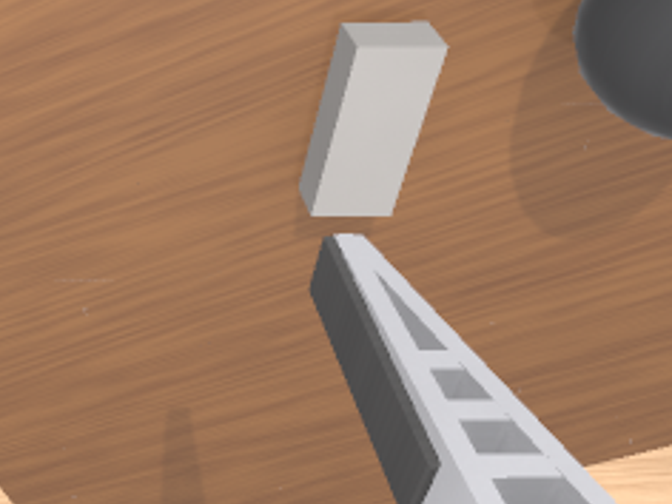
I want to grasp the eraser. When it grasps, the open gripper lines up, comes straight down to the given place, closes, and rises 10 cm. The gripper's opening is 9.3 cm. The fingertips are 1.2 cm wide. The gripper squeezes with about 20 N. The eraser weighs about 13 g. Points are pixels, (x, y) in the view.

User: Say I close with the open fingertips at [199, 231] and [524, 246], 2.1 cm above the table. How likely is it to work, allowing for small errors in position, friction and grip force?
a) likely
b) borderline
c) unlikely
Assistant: c
